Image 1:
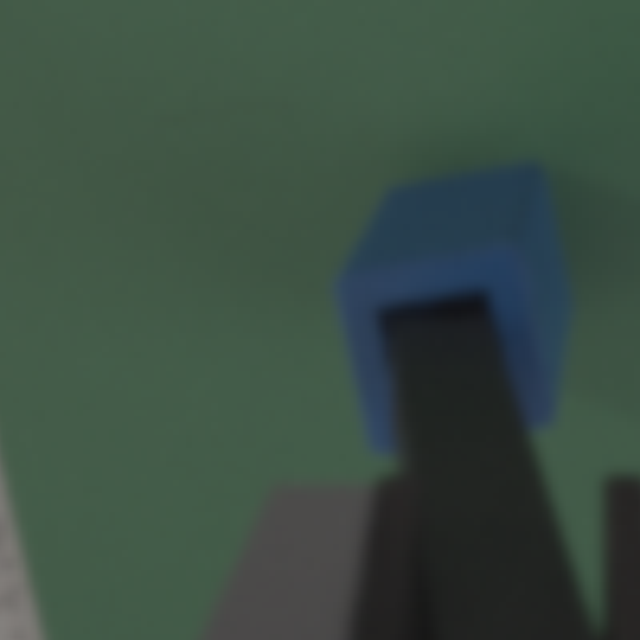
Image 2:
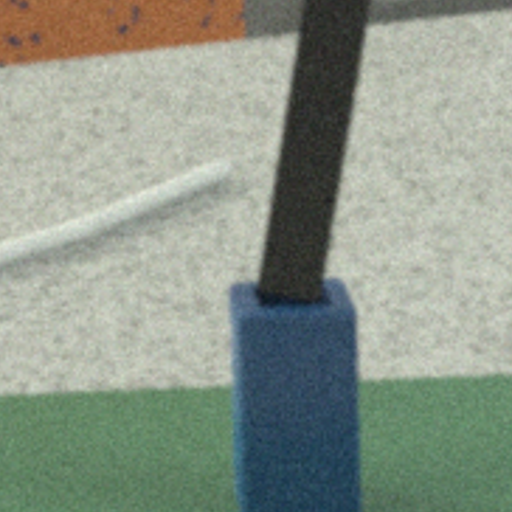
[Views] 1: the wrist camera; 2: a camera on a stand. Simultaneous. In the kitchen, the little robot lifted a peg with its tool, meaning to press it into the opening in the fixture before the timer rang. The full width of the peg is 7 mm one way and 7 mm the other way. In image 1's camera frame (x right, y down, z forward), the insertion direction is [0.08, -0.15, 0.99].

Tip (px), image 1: (440, 367)
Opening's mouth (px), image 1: (444, 352)
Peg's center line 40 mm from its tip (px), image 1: (494, 611)
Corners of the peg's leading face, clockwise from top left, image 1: (389, 319), (491, 316), (491, 415), (389, 418)
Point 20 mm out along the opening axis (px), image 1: (406, 463)
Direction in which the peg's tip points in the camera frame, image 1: [-0.10, -0.11, 0.99]
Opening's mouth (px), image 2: (291, 295)
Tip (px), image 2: (289, 290)
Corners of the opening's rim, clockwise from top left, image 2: (253, 287), (323, 284), (331, 304), (259, 307)
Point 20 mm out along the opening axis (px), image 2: (287, 124)
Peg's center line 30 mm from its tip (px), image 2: (332, 33)
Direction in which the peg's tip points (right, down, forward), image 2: [-0.13, 0.97, 0.20]
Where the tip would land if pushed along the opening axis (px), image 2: (289, 297)
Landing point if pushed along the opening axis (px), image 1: (441, 363)
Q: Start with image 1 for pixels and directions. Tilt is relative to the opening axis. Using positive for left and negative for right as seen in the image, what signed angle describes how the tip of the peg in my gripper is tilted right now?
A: 9.0°
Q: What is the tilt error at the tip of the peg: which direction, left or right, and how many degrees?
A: Left, 9.0°
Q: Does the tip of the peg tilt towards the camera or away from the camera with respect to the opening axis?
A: Away
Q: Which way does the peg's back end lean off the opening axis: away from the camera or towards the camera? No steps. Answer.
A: Towards
